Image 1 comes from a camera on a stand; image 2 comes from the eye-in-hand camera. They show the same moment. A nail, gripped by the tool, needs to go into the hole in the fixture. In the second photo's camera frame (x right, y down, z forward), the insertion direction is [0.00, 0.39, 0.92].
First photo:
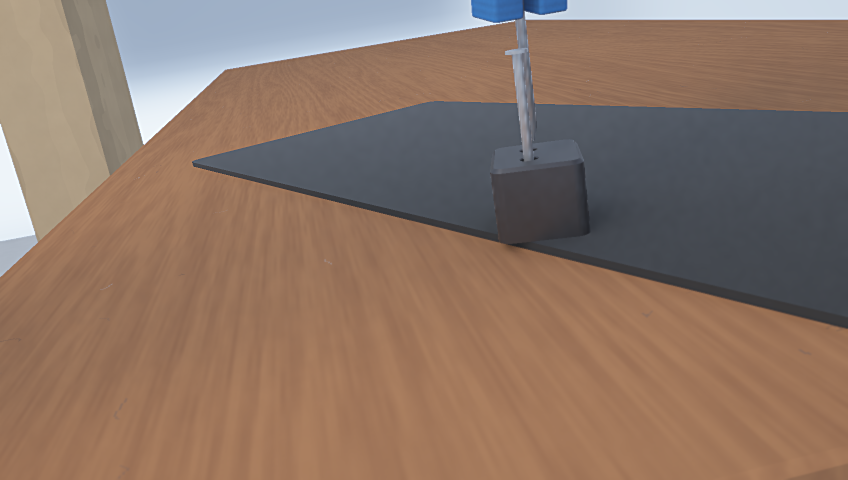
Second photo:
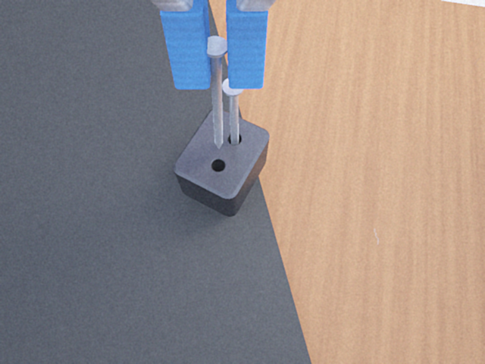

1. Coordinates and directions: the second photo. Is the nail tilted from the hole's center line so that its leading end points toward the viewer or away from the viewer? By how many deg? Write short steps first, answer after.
If it were straight, the nail would be seen about 29° from end-on
It's seen about 32° from end-on
Its rear end leans 32 - 29 = 3° away from the viewer, so its leading end points toward the viewer
=> toward, 3°
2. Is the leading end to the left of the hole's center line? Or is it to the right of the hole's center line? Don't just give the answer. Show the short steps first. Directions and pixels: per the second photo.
Leading end at (219, 148), hole at (218, 165)
Gap along the axis ≈ 4.0 mm
Pushed straight in, it lands at (219, 152)
Its miss has a component of 2.9 px to the right
Scale that way ≈ 2.39 px/mm
Offset = 2.9 / 2.39 = 1.2 mm
=> right
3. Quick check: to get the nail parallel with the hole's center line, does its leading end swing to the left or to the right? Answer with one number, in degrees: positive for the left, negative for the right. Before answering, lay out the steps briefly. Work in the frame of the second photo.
Leading end at (219, 148)
50 mm back along its center line: (215, 56)
If it were straight, that would be at (209, 64)
The difference has a component of 7.3 px to the right
At about 3.5 px/mm, that's 7.3 / 3.5 = 2.1 mm
Its rear end leans asin(2.1 / 50) = 2° that way, so its leading end points to the left
=> -2
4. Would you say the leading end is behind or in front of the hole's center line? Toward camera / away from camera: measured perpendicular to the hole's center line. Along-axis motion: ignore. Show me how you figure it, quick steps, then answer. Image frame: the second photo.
The second photo: leading end at (219, 148), hole at (218, 165)
The first photo: leading end at (533, 140), hole at (528, 149)
Let g be the gap along the axis, d the offset away from the second photo's camera, and s the offset to the right in the second photo
s ≈ 1.2 mm
In the second photo it looks 6.7 mm out along the axis: 0.44 g + 0.9 d - 0.01 s = 6.7
In the first photo it looks 2.9 mm out along the axis: 0.98 g - 0.17 d - 0.12 s = 2.9
Solving: g = 4.1 mm, d = 5.5 mm
=> behind
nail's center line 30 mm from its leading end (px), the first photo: (523, 51)
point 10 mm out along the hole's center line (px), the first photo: (524, 121)
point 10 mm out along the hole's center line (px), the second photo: (216, 153)
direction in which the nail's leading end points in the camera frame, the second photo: [-0.04, 0.45, 0.89]
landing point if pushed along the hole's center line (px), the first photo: (535, 152)
